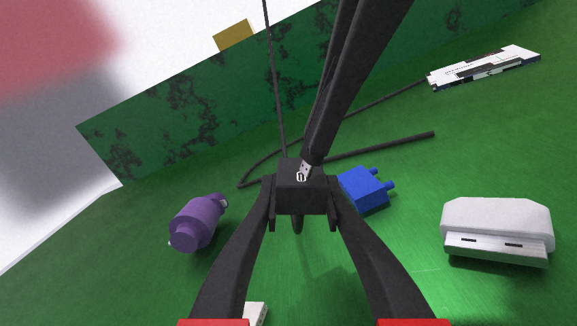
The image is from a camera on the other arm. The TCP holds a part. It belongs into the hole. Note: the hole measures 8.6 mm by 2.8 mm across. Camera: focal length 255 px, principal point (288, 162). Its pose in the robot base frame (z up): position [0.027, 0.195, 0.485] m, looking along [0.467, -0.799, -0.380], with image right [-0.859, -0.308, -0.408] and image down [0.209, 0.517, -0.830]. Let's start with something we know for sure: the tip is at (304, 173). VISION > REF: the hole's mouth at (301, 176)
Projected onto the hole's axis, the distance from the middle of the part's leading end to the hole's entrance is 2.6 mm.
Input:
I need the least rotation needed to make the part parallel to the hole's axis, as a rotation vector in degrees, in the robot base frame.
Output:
[-9, 17, -2]

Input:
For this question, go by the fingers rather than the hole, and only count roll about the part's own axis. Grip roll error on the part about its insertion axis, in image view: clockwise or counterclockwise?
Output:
counterclockwise

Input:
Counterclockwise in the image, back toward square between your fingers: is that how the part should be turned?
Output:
No

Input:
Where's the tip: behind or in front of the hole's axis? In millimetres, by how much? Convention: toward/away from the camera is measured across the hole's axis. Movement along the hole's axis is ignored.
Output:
in front, 1.7 mm

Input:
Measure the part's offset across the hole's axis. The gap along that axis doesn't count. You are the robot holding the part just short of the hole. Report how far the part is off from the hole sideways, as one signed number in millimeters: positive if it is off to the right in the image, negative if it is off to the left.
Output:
+1.4 mm

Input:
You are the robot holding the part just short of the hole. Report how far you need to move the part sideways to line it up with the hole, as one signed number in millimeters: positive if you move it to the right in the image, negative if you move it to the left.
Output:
-1.4 mm

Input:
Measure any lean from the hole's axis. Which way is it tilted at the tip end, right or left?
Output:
left

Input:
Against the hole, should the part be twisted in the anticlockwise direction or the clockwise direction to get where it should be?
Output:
clockwise

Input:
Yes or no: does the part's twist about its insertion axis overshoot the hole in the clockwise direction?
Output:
No

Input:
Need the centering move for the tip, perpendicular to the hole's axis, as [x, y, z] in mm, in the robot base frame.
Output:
[1.7, -1.3, 0.6]

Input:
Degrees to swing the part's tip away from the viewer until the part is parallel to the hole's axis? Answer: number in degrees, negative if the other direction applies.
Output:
4

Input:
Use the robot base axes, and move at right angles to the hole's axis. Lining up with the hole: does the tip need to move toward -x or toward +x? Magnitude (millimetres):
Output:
+x, 1.7 mm
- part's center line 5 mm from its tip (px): (308, 164)
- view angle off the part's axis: 67 degrees
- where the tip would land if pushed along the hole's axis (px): (304, 178)
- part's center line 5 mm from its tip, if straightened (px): (304, 164)
